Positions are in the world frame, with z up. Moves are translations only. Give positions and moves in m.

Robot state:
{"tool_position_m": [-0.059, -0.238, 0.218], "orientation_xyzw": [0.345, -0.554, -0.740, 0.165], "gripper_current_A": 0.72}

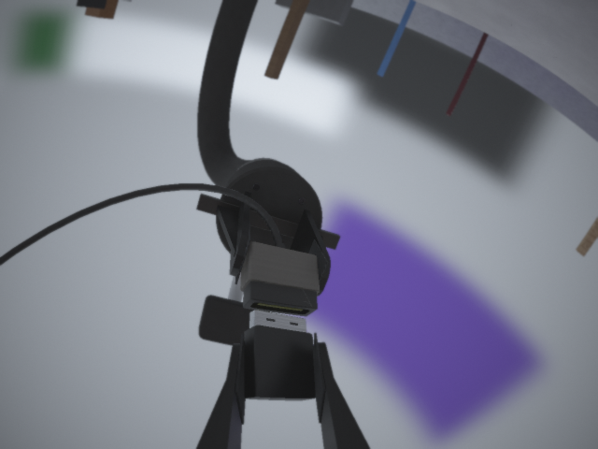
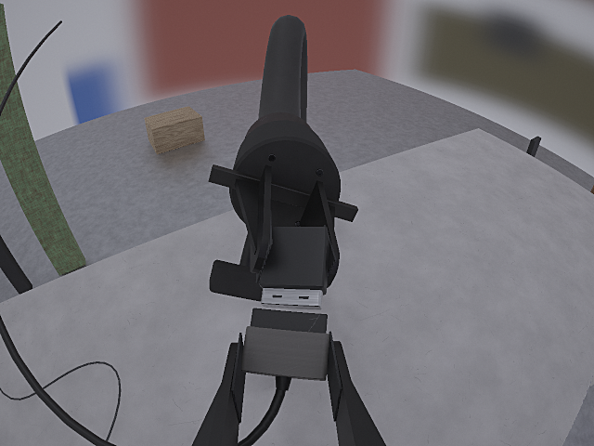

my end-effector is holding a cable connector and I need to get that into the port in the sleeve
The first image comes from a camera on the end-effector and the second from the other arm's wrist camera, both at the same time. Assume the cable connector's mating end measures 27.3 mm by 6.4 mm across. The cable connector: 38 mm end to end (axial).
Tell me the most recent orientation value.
[0.345, -0.554, -0.740, 0.165]
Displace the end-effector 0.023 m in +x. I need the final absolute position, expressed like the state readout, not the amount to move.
[-0.036, -0.238, 0.218]
